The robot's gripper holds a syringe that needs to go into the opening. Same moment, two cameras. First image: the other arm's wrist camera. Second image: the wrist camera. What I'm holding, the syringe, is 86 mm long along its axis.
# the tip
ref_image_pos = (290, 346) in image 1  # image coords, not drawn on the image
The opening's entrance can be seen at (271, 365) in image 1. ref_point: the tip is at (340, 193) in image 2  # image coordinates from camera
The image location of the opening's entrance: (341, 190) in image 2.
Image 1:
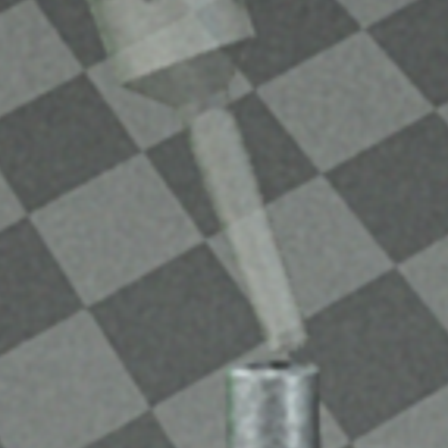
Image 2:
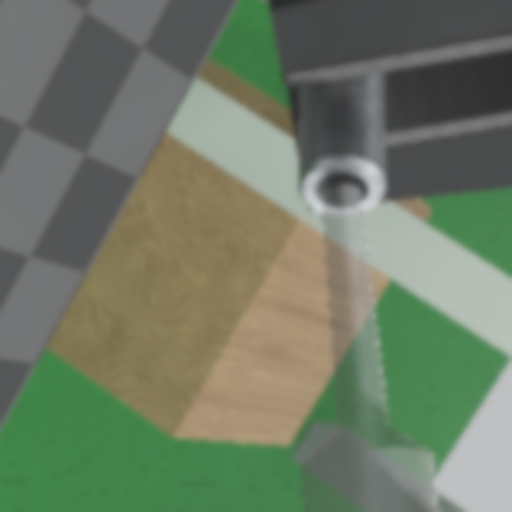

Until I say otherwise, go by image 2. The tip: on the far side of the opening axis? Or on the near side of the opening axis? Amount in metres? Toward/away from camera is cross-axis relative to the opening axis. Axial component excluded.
0.001 m to the near side
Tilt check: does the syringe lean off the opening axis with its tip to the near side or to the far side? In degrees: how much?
18° to the near side
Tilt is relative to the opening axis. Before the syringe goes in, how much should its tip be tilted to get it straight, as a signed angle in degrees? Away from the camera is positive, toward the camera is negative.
+18°
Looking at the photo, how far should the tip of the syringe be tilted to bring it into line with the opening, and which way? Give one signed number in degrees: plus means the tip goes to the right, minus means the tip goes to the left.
5°
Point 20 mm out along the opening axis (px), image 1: (267, 107)
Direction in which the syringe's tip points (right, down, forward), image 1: [0.34, 0.91, 0.22]
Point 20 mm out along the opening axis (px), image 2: (341, 388)
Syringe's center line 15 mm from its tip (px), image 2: (357, 365)
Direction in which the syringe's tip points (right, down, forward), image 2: [-0.09, -0.99, 0.11]
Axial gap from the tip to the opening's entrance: 0.002 m
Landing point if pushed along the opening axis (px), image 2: (340, 178)
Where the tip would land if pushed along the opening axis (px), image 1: (290, 365)
